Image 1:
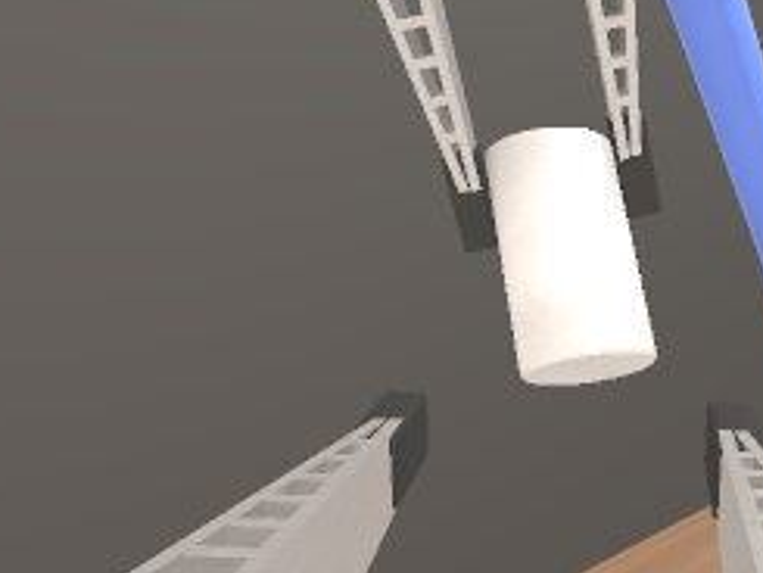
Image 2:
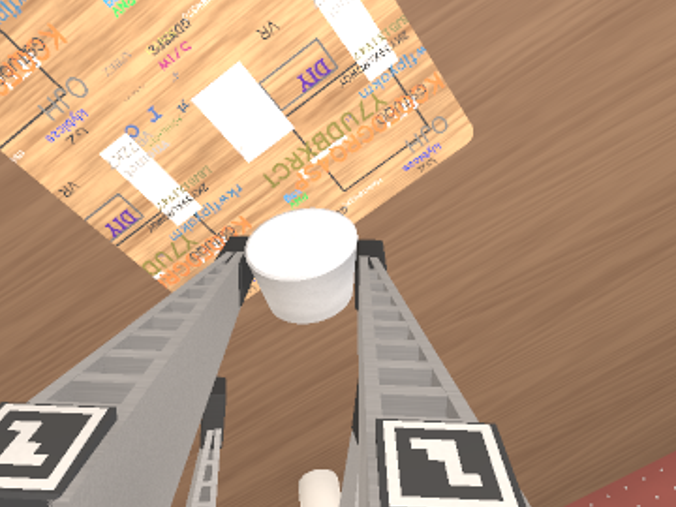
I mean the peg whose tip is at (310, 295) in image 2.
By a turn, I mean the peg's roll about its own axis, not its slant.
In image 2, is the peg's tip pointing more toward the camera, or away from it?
away
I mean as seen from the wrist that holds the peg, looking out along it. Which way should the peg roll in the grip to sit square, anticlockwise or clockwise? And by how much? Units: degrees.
15 degrees clockwise
